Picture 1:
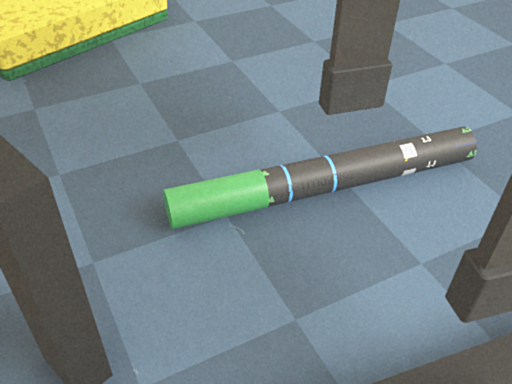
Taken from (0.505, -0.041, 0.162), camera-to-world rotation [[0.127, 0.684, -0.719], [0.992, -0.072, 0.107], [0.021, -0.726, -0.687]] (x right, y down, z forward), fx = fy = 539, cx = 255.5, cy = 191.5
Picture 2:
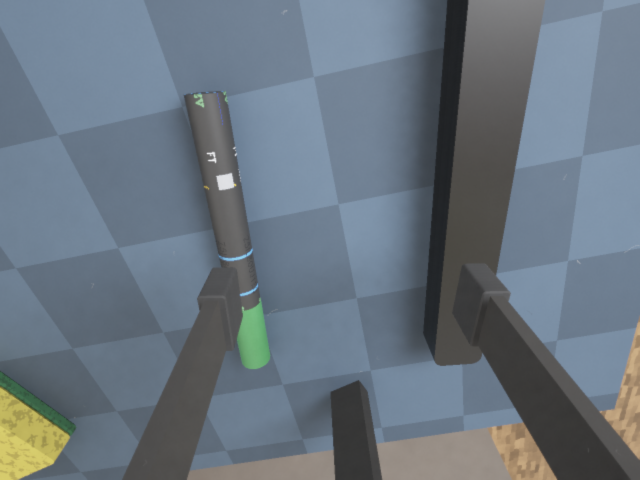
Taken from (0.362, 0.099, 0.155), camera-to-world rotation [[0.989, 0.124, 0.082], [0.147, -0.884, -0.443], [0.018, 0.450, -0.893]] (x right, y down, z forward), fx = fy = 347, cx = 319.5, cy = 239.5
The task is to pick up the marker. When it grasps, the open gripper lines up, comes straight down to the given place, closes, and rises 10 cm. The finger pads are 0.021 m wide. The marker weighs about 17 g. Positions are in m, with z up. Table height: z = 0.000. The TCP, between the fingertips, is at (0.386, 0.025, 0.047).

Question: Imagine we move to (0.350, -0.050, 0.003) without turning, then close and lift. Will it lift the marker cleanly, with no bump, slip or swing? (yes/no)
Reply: yes

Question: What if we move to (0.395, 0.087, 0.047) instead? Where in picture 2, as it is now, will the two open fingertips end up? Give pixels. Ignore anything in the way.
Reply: (279, 128) and (549, 126)
